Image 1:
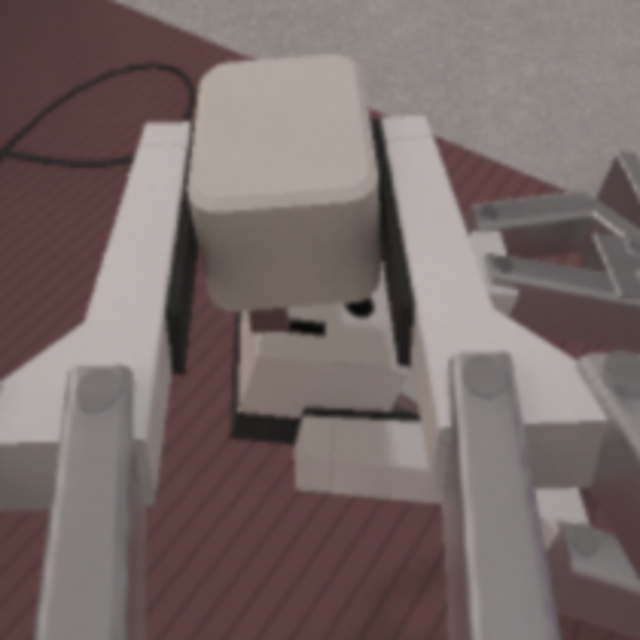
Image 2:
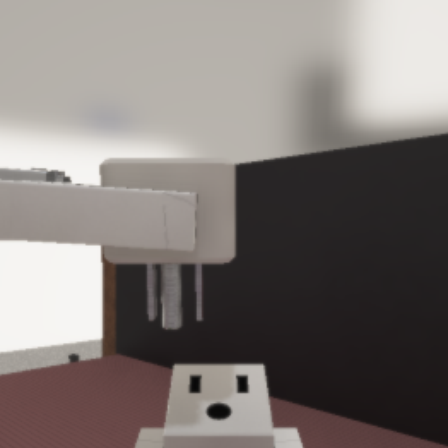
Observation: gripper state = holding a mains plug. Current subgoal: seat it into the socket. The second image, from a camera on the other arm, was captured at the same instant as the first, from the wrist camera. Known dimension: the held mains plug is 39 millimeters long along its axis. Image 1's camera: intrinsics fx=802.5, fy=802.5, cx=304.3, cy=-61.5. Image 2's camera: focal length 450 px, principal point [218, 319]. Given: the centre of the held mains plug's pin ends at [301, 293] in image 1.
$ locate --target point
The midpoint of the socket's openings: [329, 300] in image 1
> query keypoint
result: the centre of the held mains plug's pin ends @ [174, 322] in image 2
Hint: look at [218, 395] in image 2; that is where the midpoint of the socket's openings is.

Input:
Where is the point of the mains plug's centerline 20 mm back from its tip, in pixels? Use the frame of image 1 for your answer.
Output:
[291, 210]
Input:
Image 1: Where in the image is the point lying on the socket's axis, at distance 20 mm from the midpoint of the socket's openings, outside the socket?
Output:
[357, 229]
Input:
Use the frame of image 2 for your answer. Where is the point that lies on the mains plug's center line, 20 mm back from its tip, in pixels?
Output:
[172, 244]
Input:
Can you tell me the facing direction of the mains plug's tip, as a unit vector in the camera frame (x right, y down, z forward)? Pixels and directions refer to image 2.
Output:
[0.00, 0.98, 0.21]
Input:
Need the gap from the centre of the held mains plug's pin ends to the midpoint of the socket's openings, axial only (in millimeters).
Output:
16.0
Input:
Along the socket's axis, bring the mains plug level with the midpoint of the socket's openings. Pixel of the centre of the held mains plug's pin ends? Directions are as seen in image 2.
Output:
[177, 372]
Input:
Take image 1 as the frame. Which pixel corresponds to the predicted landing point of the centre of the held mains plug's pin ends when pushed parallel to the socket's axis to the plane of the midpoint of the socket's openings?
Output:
[280, 350]
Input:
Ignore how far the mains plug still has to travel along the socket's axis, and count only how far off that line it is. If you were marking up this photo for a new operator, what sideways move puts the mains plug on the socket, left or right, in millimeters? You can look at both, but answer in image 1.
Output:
Right, 5.3 mm
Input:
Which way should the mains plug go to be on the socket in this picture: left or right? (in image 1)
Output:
right
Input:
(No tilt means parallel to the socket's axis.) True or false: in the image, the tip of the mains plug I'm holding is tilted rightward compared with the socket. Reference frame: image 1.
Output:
True
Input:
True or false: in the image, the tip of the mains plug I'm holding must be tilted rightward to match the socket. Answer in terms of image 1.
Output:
False
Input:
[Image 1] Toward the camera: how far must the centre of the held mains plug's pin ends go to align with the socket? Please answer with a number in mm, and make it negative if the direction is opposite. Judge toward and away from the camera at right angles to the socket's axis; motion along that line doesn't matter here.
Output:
-14.2
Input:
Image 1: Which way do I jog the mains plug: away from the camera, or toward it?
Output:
away
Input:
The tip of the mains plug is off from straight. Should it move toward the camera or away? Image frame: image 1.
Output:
toward
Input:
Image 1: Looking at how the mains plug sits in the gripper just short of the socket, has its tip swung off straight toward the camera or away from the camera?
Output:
Its tip has swung 6.4° away from the camera.
